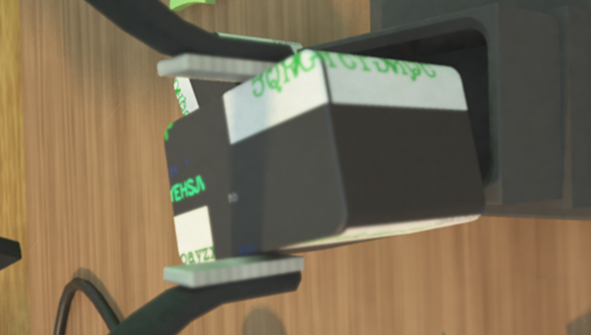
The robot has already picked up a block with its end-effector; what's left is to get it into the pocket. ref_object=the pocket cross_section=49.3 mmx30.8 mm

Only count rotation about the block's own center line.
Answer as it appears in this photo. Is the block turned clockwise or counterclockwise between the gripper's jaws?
counterclockwise

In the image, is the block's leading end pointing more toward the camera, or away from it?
away

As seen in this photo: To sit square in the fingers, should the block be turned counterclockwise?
no

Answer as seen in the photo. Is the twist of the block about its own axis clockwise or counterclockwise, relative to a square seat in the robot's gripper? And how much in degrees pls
12° counterclockwise

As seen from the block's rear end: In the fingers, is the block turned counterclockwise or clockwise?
counterclockwise
